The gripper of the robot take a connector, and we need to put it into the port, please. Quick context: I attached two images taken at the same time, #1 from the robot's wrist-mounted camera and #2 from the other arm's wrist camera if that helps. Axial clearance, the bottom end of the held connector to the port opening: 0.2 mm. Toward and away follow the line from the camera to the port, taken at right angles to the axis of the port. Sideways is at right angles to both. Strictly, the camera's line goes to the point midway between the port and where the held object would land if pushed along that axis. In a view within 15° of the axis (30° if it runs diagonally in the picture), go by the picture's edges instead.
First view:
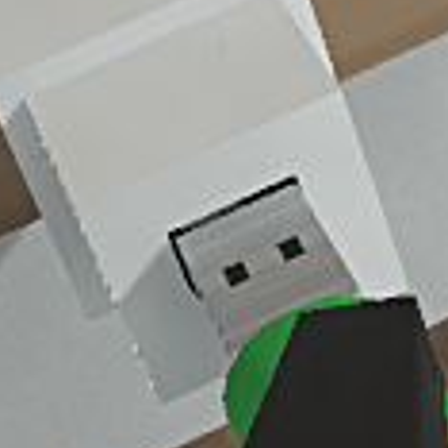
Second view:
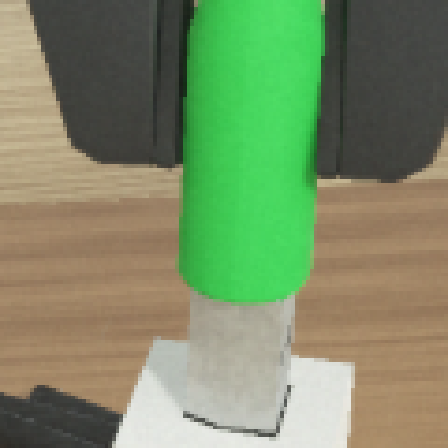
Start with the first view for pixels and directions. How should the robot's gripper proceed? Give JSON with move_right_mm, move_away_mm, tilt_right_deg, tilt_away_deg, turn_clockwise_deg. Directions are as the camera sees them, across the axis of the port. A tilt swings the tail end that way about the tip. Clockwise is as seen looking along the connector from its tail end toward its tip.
{"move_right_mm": 0.0, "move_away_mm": 0.0, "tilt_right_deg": 0, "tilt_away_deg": 0, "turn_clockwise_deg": 0}
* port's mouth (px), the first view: (249, 251)
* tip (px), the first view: (251, 252)
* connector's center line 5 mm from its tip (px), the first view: (277, 299)
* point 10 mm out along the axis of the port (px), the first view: (303, 347)
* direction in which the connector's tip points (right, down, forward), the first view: [-0.36, -0.49, 0.79]
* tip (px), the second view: (236, 402)
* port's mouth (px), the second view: (236, 404)
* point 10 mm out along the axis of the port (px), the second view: (243, 294)
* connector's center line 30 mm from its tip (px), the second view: (256, 59)
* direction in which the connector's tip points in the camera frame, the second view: [-0.01, 0.90, 0.43]
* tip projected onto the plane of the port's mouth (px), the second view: (236, 404)
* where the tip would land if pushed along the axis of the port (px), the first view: (250, 251)
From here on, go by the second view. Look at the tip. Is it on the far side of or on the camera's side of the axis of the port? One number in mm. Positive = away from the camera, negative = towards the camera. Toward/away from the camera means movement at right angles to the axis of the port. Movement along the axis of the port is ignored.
0
